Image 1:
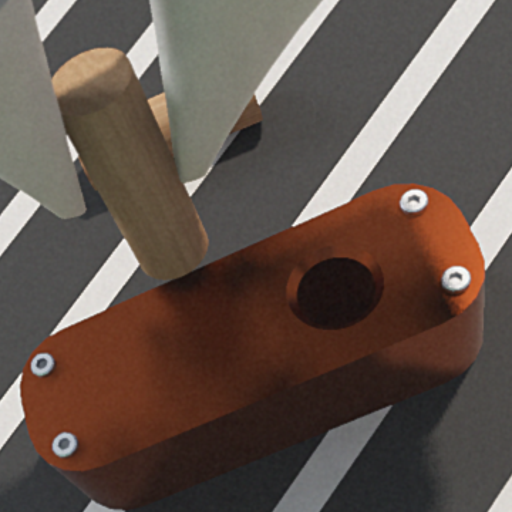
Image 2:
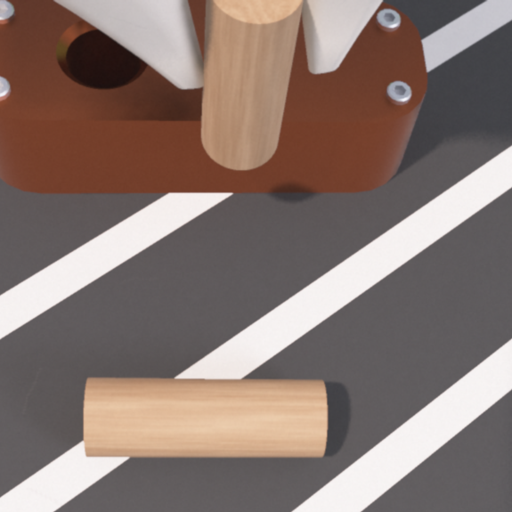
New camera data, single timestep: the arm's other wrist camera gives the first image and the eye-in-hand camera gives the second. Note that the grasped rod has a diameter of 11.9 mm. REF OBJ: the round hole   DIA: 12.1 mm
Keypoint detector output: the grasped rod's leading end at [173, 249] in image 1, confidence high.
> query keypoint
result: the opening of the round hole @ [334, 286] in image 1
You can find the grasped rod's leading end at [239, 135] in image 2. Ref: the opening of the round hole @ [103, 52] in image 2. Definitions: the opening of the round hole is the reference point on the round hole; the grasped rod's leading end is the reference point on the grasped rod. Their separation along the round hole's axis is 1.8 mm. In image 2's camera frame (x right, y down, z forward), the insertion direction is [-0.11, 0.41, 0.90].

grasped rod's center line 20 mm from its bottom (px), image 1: [130, 163]
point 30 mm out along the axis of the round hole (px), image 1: [302, 163]
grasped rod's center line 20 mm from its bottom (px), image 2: [248, 58]
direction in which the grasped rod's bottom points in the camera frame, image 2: [-0.12, 0.33, 0.94]
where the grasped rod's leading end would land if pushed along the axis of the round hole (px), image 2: [239, 142]
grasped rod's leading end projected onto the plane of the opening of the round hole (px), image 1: [176, 255]
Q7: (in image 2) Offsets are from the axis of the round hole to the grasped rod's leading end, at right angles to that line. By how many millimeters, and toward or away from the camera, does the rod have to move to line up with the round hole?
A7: 17.2 mm away from the camera.
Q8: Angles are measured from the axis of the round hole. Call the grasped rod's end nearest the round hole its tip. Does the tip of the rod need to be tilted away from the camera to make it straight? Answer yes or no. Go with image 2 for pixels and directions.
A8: no
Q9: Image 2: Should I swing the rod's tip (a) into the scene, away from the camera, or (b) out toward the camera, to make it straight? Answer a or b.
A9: b
